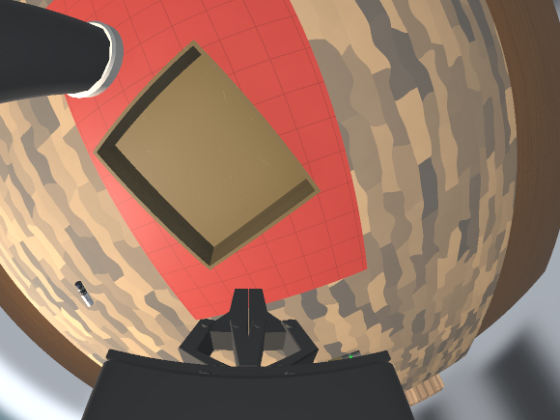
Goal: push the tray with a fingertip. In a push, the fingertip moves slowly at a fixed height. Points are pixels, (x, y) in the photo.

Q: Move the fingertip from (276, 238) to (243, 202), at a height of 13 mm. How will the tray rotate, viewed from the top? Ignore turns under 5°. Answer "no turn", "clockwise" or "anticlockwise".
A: no turn
